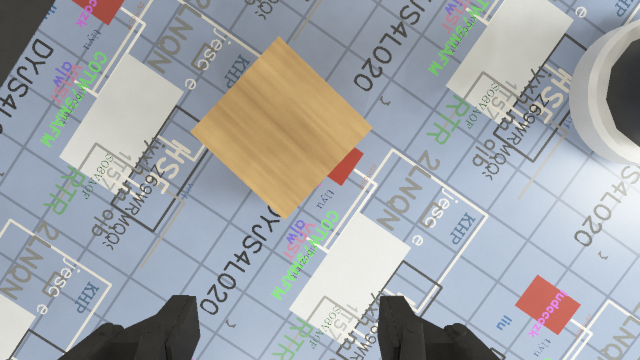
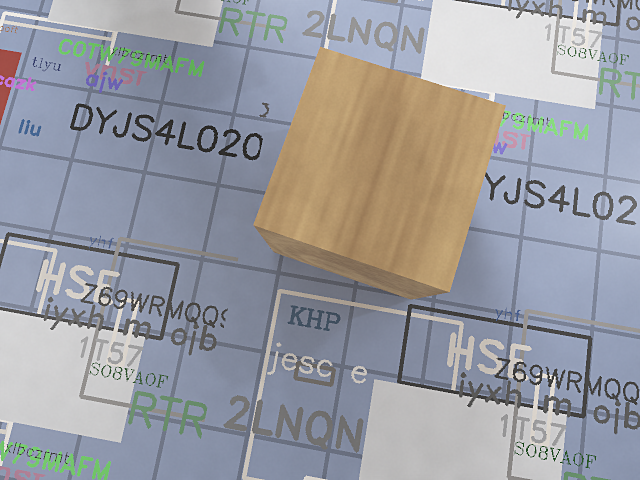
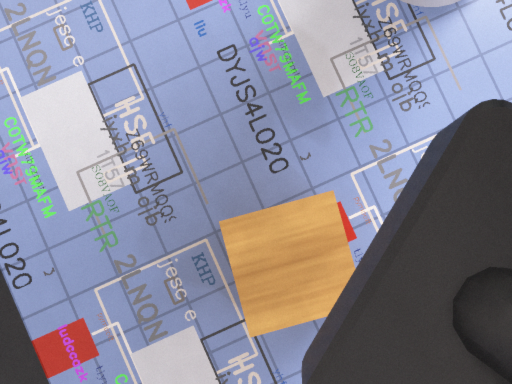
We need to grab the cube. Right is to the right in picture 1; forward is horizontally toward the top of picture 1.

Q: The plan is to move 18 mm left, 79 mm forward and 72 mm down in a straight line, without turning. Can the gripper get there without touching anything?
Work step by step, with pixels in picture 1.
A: Path of the gripper's tip: (288, 316) to (264, 124)
Height above the table: 102 mm to 30 mm
After 71 mm, a finger hits the cube at (341, 158).
Answer: No.
